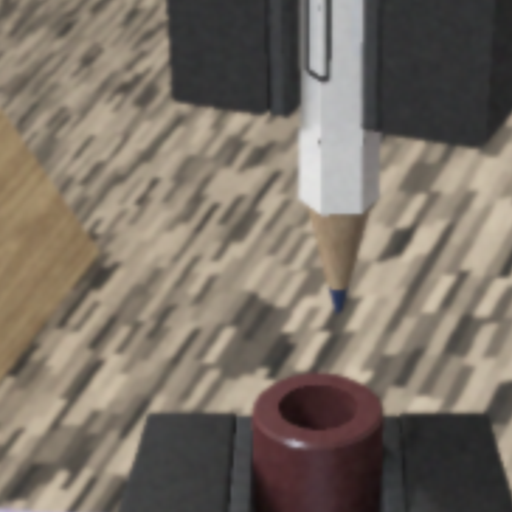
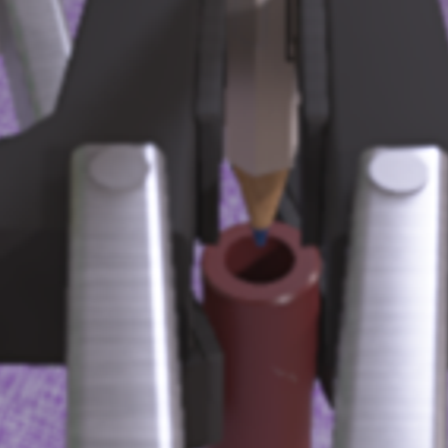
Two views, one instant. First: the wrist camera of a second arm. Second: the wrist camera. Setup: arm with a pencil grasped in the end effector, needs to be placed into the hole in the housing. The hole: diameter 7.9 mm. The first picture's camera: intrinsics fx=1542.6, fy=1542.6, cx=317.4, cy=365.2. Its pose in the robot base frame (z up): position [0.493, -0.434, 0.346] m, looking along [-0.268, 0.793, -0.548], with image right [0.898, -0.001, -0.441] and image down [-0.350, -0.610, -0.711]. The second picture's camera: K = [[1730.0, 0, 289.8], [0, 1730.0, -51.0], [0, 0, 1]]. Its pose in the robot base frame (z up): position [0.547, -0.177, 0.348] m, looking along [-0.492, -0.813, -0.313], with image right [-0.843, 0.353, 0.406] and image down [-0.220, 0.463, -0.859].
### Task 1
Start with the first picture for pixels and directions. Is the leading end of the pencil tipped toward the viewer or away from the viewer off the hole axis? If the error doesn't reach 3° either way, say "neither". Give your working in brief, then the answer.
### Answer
If it were straight, the pencil would be seen about 59° from end-on
It's seen about 59° from end-on
Its rear end leans 59 - 59 = 0°
Answer: neither
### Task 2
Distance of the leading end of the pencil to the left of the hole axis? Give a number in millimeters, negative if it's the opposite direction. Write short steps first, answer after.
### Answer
Leading end at (338, 311), hole at (318, 406)
Gap along the axis ≈ 7.8 mm
Pushed straight in, it lands at (337, 376)
Its miss has a component of 19.6 px to the right
Scale that way ≈ 9.93 px/mm
Offset = 19.6 / 9.93 = 2.0 mm
Answer: -2.0
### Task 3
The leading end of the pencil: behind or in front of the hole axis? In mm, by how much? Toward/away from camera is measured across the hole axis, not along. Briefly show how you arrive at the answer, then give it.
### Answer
The first picture: leading end at (338, 311), hole at (318, 406)
The second picture: leading end at (260, 244), hole at (259, 259)
Let g be the gap along the axis, d the offset away from the first picture's camera, and s the offset to the right in the first picture
s ≈ 2.0 mm
In the first picture it looks 9.5 mm out along the axis: 0.82 g + 0.57 d = 9.5
In the second picture it looks 1.5 mm out along the axis: 0.72 g - 0.66 d - 0.24 s = 1.5
Solving: g = 7.8 mm, d = 5.5 mm
Answer: 5.5 mm behind
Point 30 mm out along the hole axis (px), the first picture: (318, 128)
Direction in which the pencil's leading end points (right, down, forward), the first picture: [0.00, 0.84, 0.55]
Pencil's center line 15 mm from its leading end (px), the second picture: (261, 132)
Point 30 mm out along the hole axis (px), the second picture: (262, 37)
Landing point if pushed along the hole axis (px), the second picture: (259, 297)
